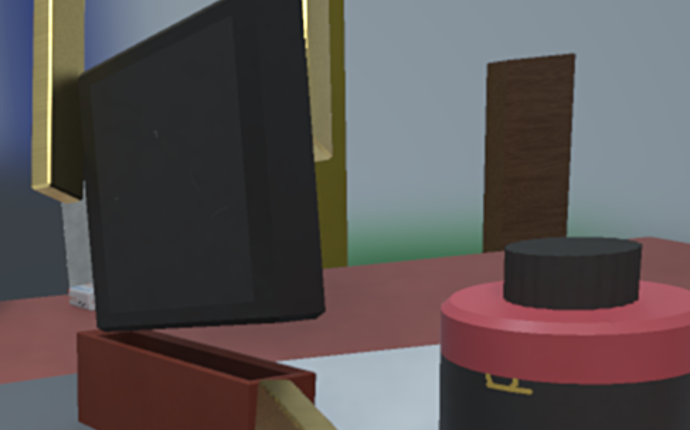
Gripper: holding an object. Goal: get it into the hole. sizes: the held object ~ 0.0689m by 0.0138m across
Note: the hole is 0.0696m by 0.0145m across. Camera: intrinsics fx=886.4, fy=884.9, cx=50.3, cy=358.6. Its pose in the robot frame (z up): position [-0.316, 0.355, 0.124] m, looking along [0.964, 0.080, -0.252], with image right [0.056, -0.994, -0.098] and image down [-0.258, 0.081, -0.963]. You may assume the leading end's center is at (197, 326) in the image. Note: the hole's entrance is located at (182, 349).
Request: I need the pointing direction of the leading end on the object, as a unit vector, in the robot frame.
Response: [-0.21, 0.00, -0.98]
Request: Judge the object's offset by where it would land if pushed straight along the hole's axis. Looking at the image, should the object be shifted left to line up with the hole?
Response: Yes
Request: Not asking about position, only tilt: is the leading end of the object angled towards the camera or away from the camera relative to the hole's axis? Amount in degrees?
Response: towards, 9°
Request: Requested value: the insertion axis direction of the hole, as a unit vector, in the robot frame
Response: [-0.05, 0.08, -1.00]
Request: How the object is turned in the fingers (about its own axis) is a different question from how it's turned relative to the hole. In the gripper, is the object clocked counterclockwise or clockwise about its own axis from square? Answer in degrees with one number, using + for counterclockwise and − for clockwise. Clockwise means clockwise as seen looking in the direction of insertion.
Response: -27
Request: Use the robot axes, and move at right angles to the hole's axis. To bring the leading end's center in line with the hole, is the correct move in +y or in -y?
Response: +y
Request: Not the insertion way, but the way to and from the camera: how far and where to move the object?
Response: 12 mm farther from the camera
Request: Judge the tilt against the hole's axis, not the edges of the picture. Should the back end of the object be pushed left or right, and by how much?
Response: Right, 5°
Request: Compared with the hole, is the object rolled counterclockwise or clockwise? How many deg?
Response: counterclockwise, 2°
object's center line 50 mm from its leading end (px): (181, 120)
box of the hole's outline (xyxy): [89, 327, 299, 379]
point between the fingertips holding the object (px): (172, 175)
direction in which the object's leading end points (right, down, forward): [0.09, 0.99, 0.05]
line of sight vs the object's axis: 89°
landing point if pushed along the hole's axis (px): (197, 359)
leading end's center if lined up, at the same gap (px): (182, 318)
